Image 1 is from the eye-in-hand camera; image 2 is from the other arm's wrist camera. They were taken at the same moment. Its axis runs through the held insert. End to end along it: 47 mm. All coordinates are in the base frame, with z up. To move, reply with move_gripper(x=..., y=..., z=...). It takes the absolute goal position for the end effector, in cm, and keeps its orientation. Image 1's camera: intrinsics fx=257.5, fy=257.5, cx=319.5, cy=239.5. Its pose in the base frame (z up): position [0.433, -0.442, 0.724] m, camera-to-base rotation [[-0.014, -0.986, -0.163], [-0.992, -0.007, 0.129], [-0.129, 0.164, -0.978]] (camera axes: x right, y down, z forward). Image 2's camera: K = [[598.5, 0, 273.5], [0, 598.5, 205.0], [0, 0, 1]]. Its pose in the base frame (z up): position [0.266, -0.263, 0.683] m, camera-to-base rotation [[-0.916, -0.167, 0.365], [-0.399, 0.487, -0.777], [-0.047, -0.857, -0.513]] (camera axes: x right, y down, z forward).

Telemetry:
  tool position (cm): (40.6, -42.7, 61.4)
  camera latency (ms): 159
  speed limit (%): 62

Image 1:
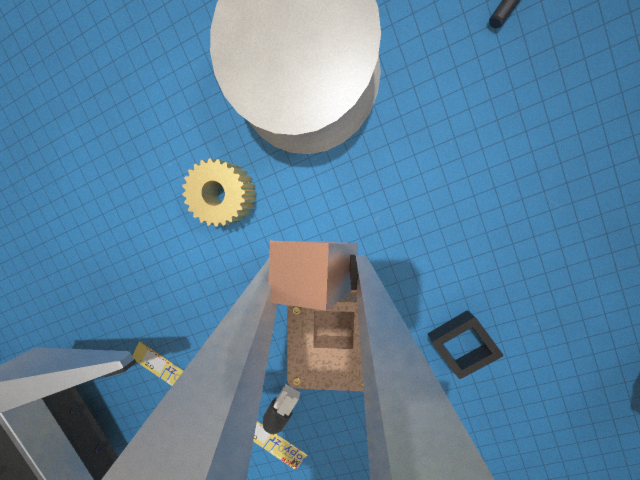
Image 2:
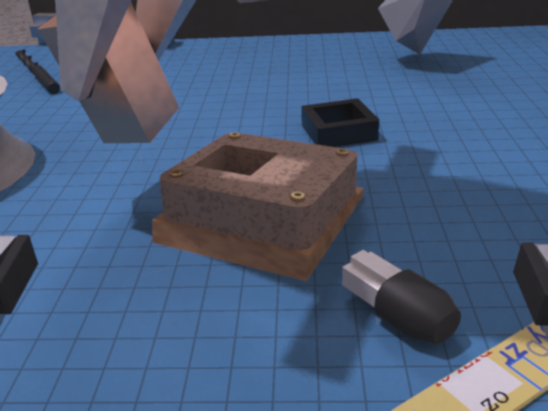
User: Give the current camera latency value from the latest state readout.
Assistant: 159 ms
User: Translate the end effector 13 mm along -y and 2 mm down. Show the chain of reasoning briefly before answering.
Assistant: Now at (40.6, -42.7, 61.4)
Move by (0.0, -1.3, -0.2)
x: 40.6 + 0.0 = 40.6
y: -42.7 - 1.3 = -44.0
z: 61.4 - 0.2 = 61.2
Final answer: move_gripper(x=40.6, y=-44.0, z=61.2)
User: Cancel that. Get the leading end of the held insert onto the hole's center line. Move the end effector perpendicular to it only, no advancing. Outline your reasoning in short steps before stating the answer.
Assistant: Now at (40.6, -42.7, 61.4)
Move by (-4.1, 0.1, 0.0)
x: 40.6 - 4.1 = 36.5
y: -42.7 + 0.1 = -42.6
z: 61.4 + 0.0 = 61.4
Final answer: move_gripper(x=36.5, y=-42.6, z=61.4)
